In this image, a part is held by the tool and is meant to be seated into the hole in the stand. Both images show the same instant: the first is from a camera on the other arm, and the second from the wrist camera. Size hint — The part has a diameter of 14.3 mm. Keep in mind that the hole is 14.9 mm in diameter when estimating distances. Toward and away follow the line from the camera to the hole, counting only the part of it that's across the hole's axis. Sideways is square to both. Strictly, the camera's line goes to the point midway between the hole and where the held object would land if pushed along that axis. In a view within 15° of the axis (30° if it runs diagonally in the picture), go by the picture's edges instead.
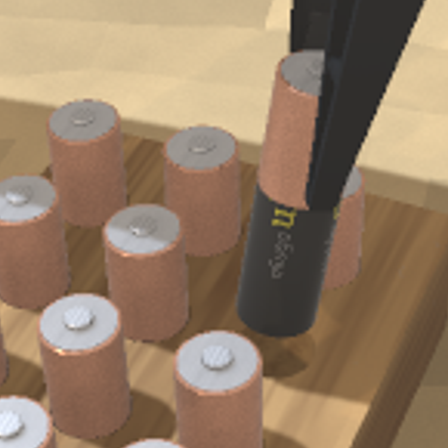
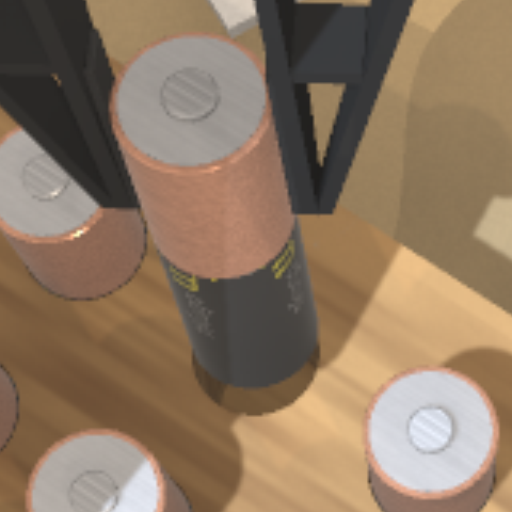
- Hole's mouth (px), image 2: (255, 353)
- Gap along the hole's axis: 10 mm

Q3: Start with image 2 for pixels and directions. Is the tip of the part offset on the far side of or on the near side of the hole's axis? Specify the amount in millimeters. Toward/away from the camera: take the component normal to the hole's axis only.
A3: 0 mm
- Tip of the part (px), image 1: (275, 311)
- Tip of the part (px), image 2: (254, 330)
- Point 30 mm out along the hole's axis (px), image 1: (275, 223)
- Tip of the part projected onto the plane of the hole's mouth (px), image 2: (263, 353)

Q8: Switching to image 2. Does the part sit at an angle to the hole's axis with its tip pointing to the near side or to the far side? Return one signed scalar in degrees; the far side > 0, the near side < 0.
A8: -8.0

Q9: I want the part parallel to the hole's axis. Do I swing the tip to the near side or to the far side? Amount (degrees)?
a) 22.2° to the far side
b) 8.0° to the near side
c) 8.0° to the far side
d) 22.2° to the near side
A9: c
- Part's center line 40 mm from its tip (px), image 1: (312, 125)
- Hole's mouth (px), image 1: (274, 348)

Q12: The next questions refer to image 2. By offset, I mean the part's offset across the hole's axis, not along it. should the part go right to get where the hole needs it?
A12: no

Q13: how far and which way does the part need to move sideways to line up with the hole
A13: 1 mm left
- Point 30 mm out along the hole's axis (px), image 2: (226, 278)
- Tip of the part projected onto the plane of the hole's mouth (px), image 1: (275, 352)
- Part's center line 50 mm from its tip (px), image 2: (191, 99)
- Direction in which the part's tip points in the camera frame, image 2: [-0.02, 0.39, 0.92]
